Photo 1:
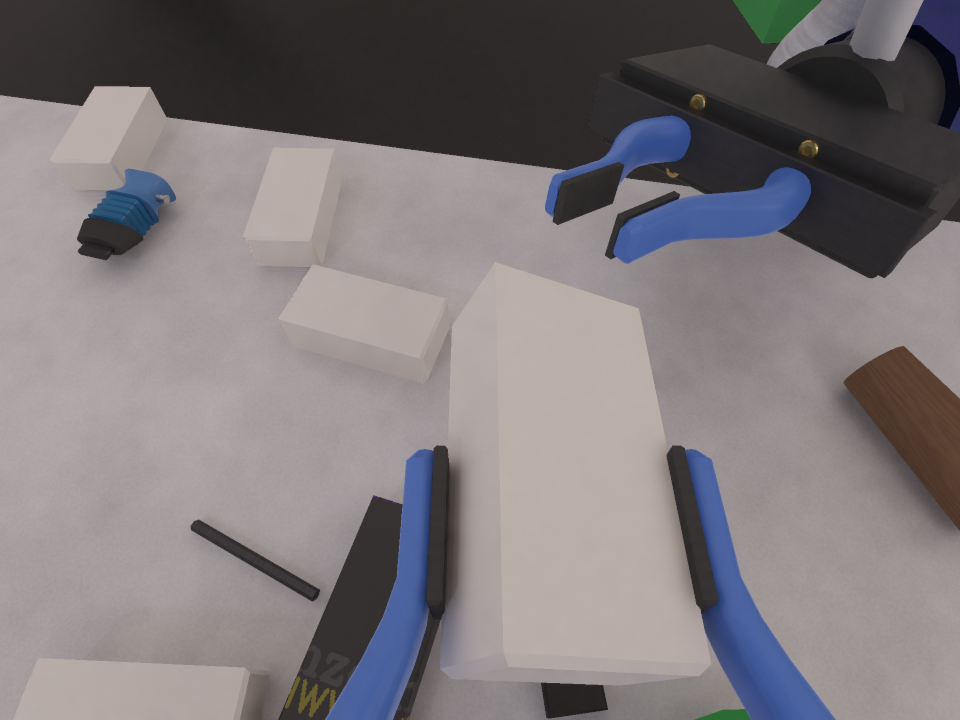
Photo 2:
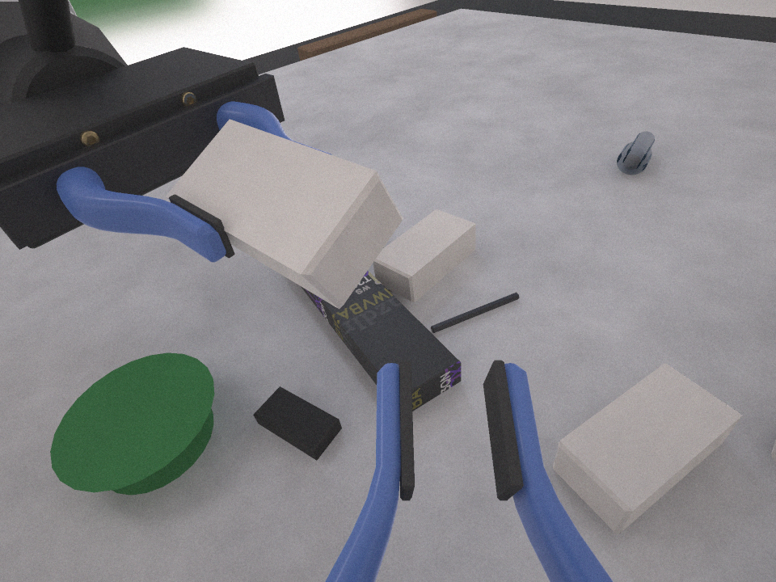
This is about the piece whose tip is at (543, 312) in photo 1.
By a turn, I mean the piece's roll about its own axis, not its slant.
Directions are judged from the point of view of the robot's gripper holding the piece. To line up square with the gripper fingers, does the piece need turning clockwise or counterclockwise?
Counterclockwise
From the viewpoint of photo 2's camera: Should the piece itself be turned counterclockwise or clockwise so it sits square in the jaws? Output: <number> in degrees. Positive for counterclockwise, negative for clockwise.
-24
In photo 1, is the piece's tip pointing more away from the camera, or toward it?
Away
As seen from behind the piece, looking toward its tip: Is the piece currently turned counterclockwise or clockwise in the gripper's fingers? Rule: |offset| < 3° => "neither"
Clockwise
